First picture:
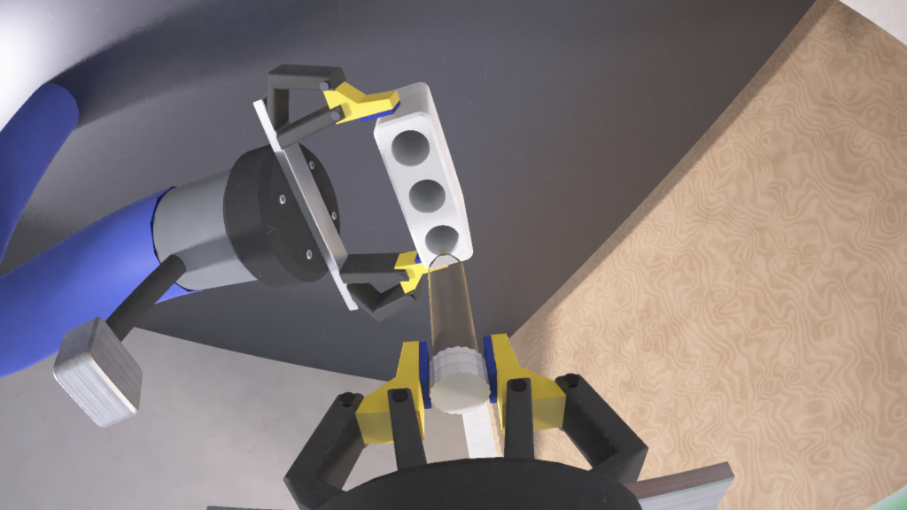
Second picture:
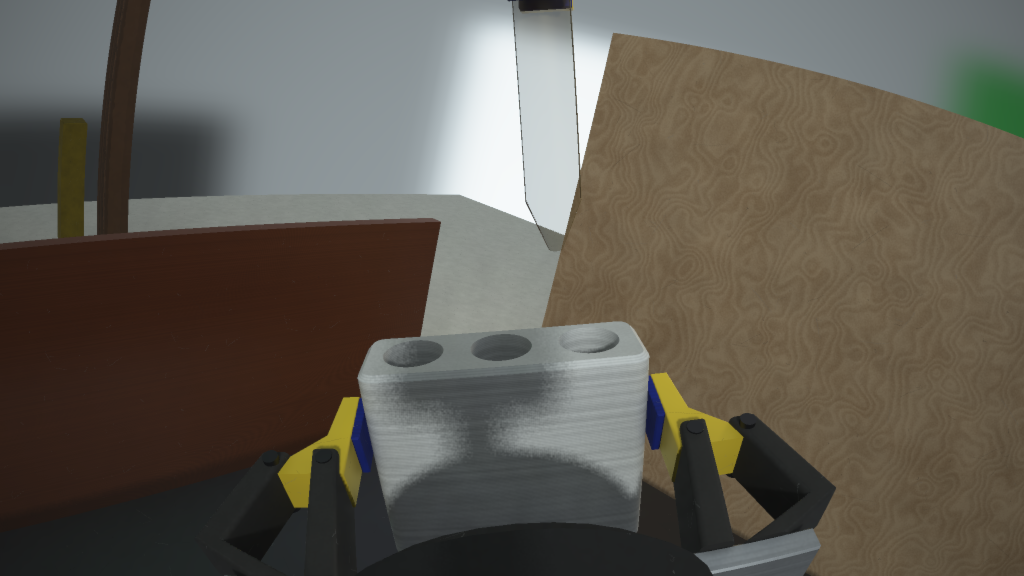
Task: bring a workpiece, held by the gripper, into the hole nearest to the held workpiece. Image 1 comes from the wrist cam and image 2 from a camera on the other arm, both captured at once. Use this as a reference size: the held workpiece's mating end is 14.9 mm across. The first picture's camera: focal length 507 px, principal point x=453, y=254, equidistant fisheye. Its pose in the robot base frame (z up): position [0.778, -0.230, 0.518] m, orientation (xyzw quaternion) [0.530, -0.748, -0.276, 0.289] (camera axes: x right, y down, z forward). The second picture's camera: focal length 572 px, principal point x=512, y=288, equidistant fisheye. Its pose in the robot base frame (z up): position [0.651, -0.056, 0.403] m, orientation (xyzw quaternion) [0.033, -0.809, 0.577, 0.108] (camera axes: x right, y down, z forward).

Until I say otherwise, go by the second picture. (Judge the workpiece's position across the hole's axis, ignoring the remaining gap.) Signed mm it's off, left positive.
8 mm

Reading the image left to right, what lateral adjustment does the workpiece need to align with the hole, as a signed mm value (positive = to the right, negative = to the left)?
+8 mm
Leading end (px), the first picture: x=444, y=254
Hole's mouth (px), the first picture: x=442, y=240
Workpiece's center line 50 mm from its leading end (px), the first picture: x=452, y=326
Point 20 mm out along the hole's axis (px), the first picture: x=444, y=262
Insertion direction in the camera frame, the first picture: [-0.06, -0.52, 0.85]
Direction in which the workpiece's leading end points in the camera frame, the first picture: [-0.07, -0.51, 0.86]
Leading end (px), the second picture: x=555, y=249
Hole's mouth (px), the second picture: x=588, y=339
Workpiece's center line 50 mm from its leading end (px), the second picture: x=545, y=60
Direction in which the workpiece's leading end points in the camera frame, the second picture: [0.07, 0.94, 0.32]
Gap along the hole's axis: 27 mm
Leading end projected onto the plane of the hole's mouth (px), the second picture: x=559, y=339
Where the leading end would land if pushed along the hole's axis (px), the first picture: x=441, y=225

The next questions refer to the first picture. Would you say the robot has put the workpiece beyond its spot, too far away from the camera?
No
